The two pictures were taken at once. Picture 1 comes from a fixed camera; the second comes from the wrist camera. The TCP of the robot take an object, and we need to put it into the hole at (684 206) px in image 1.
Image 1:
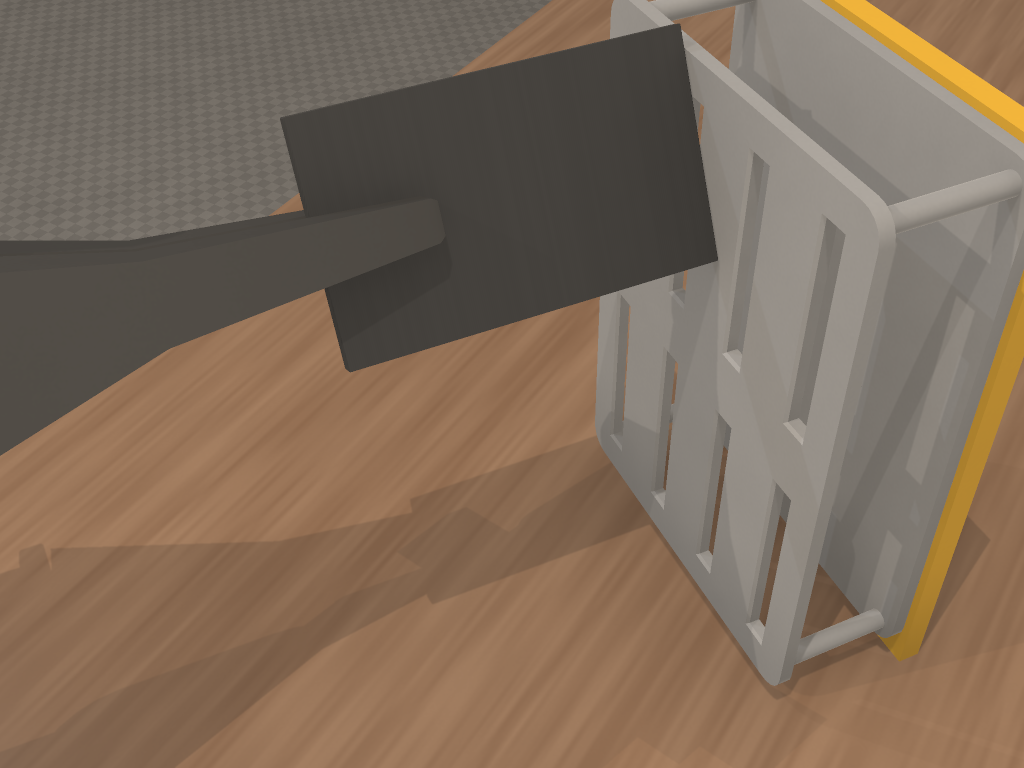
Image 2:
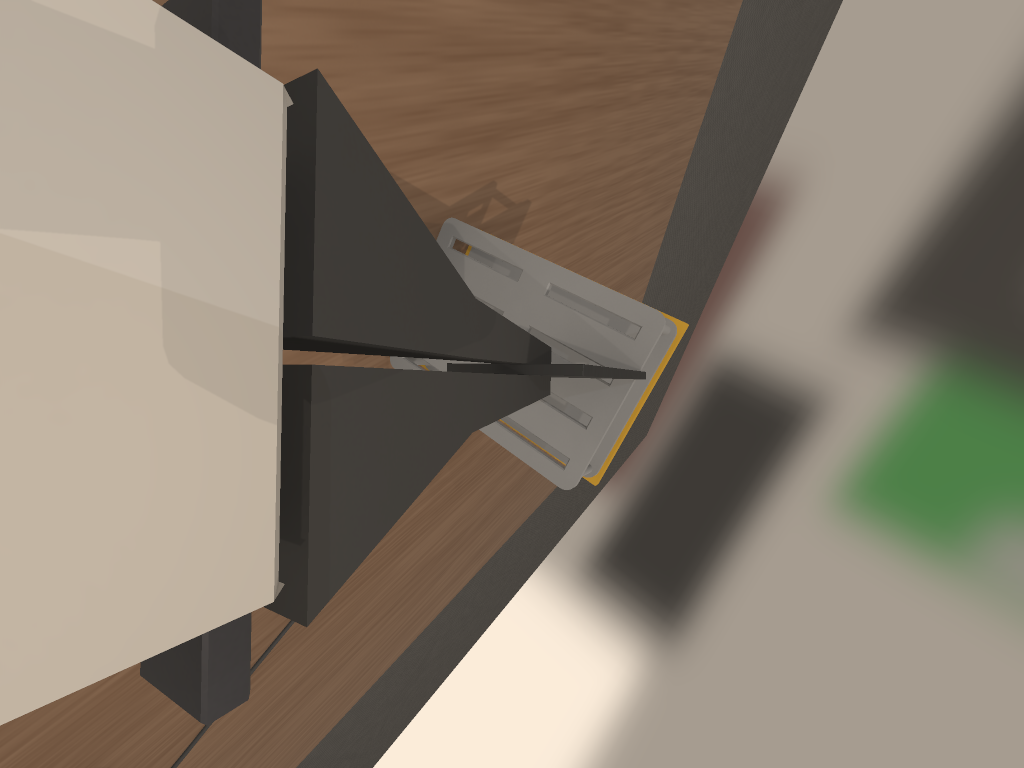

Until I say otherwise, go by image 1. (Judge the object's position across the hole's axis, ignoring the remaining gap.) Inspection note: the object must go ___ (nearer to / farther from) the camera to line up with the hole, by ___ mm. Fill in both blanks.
Farther from, 12 mm

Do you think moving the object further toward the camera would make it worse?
Yes

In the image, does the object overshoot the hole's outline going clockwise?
No.

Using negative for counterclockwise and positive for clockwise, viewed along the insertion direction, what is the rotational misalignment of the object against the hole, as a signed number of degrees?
-27°

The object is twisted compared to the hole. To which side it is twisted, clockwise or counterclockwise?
Counterclockwise

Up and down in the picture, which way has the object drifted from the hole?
Up

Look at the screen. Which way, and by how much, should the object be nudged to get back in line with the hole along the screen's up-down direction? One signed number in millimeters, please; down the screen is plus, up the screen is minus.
+12 mm
